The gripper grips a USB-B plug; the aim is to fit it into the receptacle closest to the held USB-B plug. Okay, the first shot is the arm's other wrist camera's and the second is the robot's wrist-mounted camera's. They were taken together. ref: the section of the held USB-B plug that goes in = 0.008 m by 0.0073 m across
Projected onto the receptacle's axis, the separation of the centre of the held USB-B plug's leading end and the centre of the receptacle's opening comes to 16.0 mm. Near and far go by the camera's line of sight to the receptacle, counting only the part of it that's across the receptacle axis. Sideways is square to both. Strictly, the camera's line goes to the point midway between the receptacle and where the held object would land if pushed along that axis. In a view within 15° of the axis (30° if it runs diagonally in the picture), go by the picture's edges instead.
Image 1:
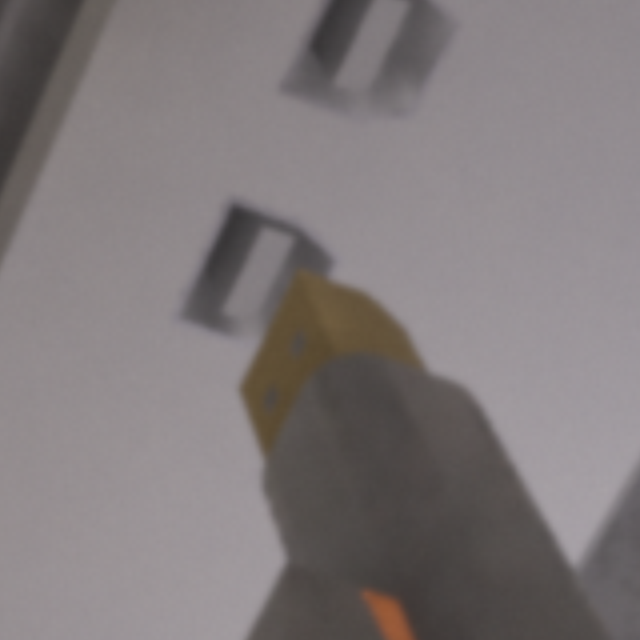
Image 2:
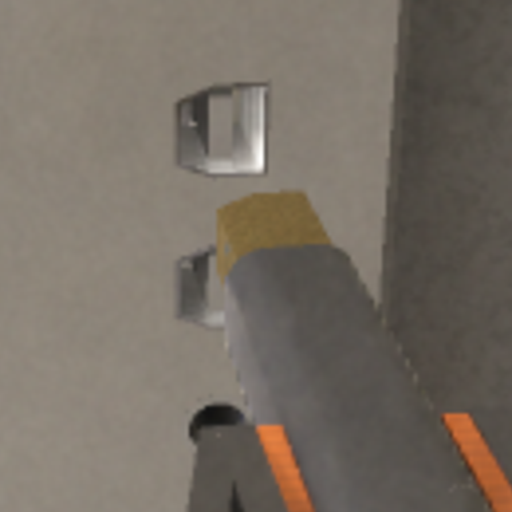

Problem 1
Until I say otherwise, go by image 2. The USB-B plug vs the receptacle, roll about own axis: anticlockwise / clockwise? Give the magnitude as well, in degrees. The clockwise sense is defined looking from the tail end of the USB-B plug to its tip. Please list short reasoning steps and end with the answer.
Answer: Across its tip, its midline runs from [215, 237] to [301, 232]
Matched to the receptacle, that would run from [215, 237] to [301, 232]
So it's rolled about 0°
=> 0°

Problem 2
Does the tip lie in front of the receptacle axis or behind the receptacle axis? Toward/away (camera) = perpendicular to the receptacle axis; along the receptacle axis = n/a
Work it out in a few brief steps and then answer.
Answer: Image 2: tip at [258, 234], receptacle at [222, 131]
Image 1: tip at [324, 347], receptacle at [260, 280]
Let g be the gap along the axis, d the offset away from image 2's camera, and s the offset to the right in image 2
s ≈ -0.8 mm
In image 2 it looks 9.2 mm out along the axis: 0.41 g + 0.91 d + 0.01 s = 9.2
In image 1 it looks 4.9 mm out along the axis: 0.44 g - 0.83 d - 0.34 s = 4.9
Solving: g = 16.0 mm, d = 2.9 mm
=> Behind

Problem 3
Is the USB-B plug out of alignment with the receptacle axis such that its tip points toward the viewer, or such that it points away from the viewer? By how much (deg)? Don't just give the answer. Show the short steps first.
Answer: If it were straight, the USB-B plug would be seen about 28° from end-on
It's seen about 28° from end-on
Its tail end leans 28 - 28 = 0°
=> 0°
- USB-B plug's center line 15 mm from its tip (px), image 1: [382, 475]
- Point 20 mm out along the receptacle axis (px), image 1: [320, 425]
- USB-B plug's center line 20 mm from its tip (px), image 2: [311, 354]
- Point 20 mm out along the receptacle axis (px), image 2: [264, 223]
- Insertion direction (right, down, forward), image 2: [-0.04, -0.44, 0.90]
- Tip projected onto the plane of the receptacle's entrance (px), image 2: [225, 161]
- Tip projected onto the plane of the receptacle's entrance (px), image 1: [275, 237]
